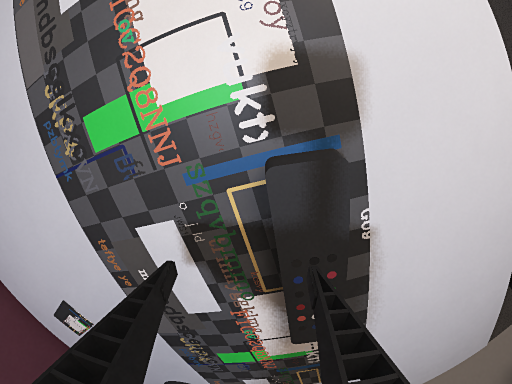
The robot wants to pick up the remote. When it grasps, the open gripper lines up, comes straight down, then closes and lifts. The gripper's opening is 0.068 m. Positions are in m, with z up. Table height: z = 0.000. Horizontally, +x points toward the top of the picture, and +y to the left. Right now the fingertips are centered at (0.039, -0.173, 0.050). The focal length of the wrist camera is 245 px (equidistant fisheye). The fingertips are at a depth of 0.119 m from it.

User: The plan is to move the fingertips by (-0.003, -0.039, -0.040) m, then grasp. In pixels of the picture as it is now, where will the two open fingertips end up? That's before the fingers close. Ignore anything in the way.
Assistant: (254, 233) and (355, 233)

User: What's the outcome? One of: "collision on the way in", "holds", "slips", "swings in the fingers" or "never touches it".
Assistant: holds

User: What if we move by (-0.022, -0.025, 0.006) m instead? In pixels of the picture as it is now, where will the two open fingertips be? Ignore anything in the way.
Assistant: (225, 307) and (346, 305)

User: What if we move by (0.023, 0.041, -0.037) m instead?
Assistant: (130, 196) and (232, 198)
